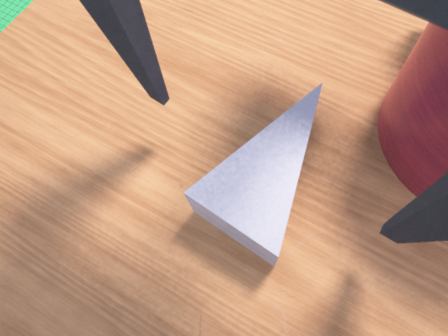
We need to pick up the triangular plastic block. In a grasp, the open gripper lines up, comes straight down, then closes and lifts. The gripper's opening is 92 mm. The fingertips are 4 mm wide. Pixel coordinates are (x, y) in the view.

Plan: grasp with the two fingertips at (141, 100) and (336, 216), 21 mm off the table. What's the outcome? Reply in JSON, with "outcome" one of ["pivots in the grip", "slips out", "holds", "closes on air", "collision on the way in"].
{"outcome": "holds"}
